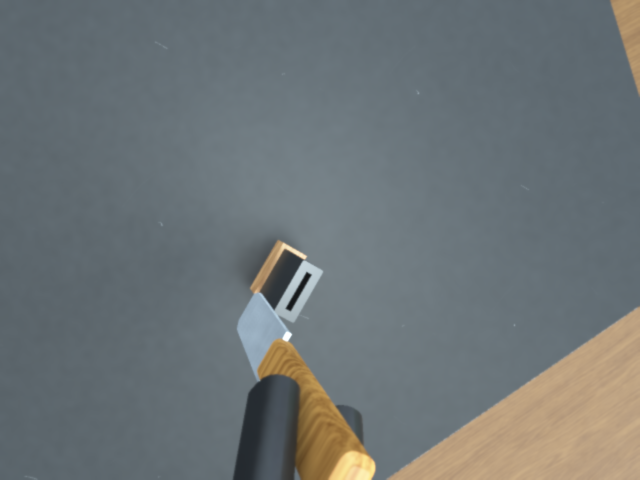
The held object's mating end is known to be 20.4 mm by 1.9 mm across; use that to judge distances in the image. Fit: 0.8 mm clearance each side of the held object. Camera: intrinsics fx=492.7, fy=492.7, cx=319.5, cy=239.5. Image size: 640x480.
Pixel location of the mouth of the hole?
(298, 291)
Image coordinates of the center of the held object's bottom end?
(247, 307)
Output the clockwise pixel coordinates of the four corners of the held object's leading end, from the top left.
(254, 293), (255, 294), (240, 321), (238, 320)
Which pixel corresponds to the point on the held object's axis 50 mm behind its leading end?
(263, 338)
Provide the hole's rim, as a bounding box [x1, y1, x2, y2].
[285, 271, 312, 311]
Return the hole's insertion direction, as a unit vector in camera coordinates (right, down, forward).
[-0.27, -0.11, 0.96]
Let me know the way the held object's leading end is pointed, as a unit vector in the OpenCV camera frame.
[-0.27, -0.11, 0.96]
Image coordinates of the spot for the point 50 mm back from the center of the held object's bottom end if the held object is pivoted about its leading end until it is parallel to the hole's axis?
(263, 338)
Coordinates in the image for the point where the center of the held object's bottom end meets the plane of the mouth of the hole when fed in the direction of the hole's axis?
(246, 306)
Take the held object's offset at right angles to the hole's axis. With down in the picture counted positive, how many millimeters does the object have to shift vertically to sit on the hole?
-5.8 mm
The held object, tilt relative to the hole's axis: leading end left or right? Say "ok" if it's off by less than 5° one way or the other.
ok
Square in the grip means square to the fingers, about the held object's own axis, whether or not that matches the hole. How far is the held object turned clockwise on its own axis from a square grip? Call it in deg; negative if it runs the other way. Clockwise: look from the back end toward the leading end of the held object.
0.0
